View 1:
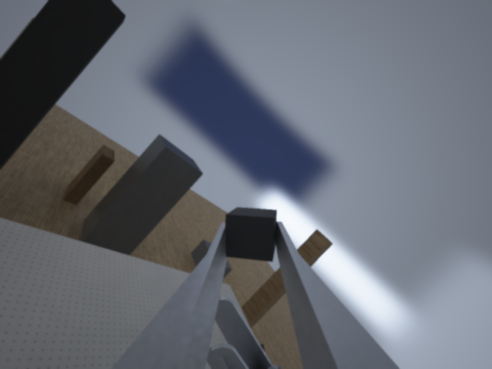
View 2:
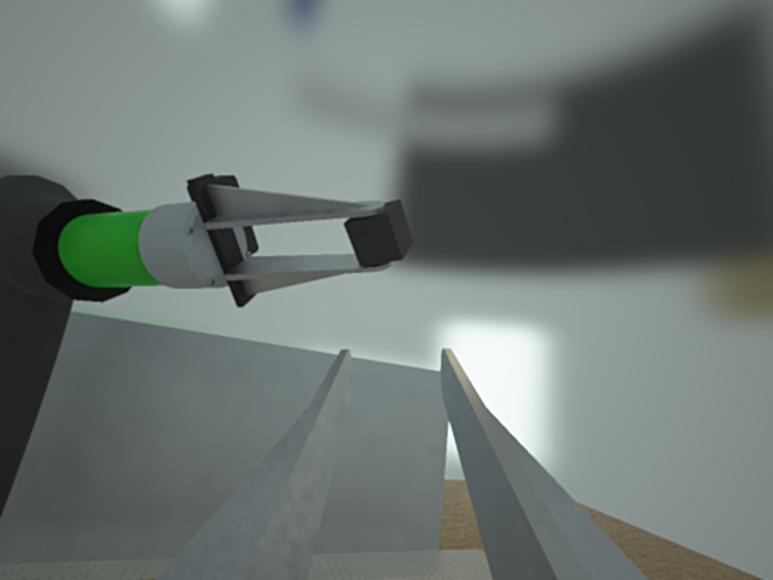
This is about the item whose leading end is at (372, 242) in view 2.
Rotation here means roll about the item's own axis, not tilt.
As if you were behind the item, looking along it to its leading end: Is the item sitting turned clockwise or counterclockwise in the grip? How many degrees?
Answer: 10° clockwise
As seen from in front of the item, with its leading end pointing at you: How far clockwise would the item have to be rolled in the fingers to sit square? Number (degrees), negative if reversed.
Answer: 10
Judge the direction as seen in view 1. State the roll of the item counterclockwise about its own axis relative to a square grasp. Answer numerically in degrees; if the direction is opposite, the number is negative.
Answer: -10
